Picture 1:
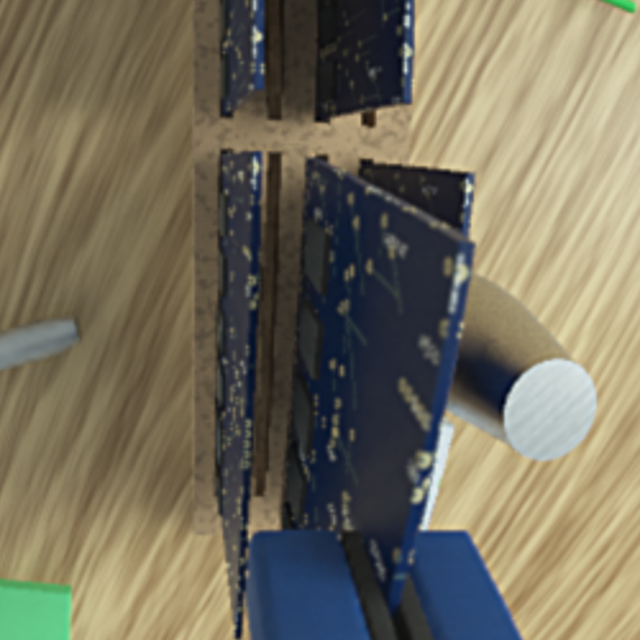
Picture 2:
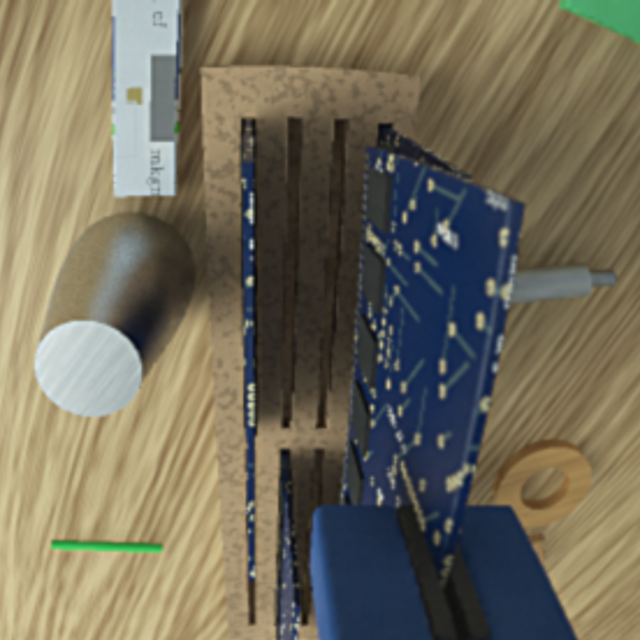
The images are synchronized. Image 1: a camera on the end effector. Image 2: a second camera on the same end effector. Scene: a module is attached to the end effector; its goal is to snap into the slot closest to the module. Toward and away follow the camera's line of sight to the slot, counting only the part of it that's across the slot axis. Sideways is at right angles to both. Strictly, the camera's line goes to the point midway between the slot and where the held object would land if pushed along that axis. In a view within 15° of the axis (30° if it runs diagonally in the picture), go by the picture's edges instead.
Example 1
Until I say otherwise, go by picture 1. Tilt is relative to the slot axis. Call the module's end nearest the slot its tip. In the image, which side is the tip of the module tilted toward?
Right

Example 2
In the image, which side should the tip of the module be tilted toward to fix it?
Left

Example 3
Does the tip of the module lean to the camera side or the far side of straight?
It leans to the camera side, by 5°.

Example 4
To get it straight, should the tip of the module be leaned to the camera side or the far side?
Lean it 5° to the far side.
